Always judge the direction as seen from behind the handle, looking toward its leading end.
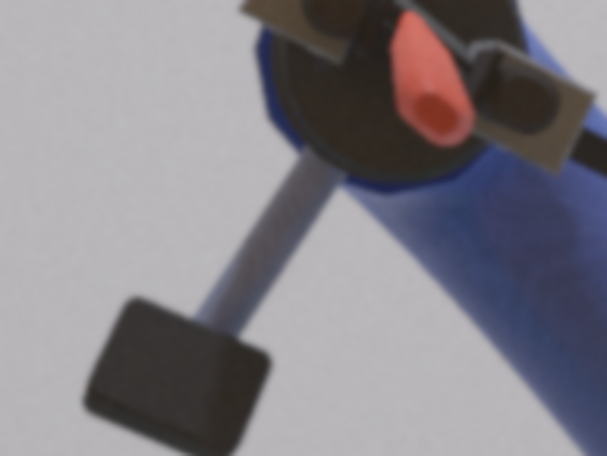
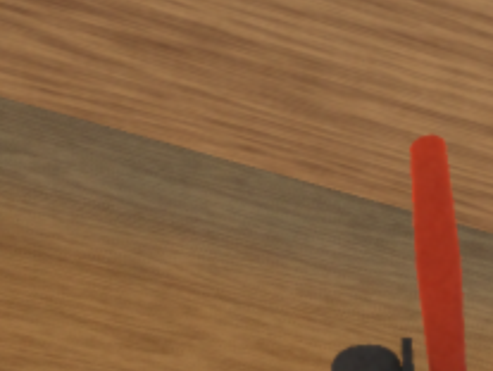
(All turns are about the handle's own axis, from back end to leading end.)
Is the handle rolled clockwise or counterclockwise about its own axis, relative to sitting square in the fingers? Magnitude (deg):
12° counterclockwise

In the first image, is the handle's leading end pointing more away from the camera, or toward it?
toward
